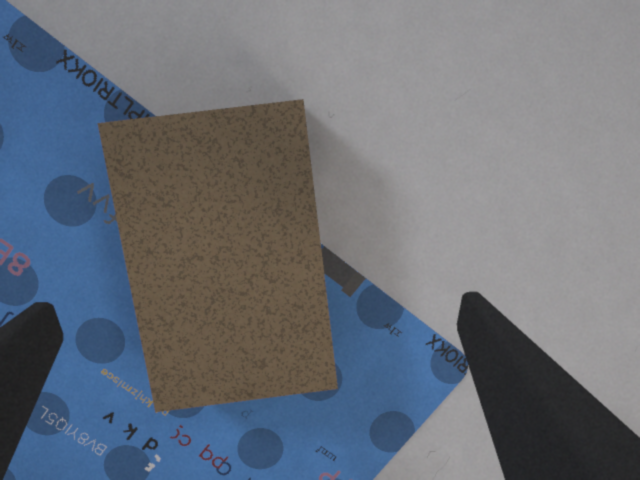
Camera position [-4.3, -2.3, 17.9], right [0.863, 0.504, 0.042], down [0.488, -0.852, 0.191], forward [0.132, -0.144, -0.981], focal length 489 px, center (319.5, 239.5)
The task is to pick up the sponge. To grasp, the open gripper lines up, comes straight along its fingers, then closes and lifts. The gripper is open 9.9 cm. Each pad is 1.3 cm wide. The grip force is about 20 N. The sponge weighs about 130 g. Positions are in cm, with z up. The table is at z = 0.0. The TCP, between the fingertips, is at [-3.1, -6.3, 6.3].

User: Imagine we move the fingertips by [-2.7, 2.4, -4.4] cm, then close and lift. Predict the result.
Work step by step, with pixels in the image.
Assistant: Open fingertips: [78, 170] and [388, 166]
Their height above the table: 1.9 cm
Way in: clear.
The fingers overlap it by 1.0 cm from their tips.
Width at the pads: 6.1 cm
Once gripped, the pads press on it head-on.
Weight: about 130 g
Center of mass: [231, 255]
The pads can hold that.
Answer: It's held firmly, and lifts cleanly.
